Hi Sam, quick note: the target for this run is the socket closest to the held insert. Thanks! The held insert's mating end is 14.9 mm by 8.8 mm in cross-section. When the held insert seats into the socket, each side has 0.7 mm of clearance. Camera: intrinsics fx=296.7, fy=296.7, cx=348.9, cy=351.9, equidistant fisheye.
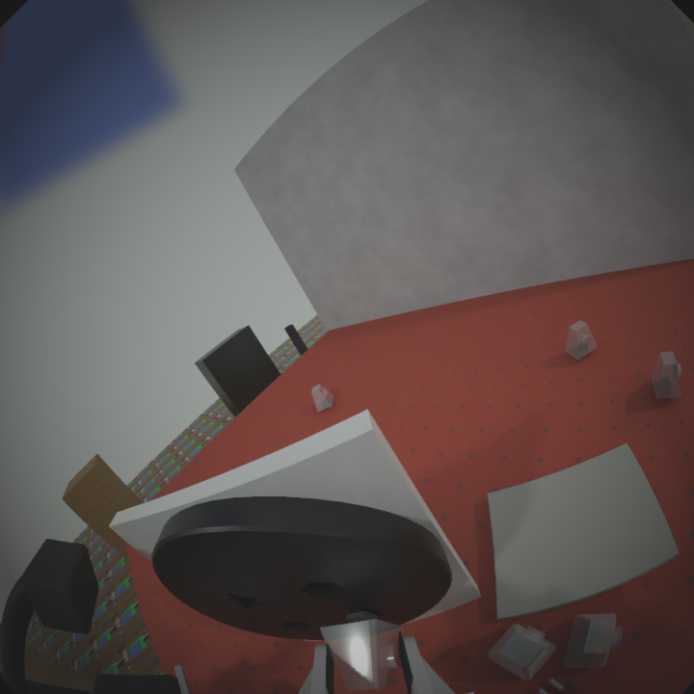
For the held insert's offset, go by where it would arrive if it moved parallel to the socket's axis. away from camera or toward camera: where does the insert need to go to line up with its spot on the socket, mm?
away from camera, 5.2 mm

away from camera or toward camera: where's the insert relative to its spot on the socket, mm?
toward camera, 5.2 mm

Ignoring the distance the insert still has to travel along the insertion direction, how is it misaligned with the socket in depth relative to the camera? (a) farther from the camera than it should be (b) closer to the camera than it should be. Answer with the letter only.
b

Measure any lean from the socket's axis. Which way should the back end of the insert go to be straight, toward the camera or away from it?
Toward the camera, by 5°.

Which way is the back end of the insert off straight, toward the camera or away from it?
Away from the camera, by 5°.

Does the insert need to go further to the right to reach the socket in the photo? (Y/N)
Y
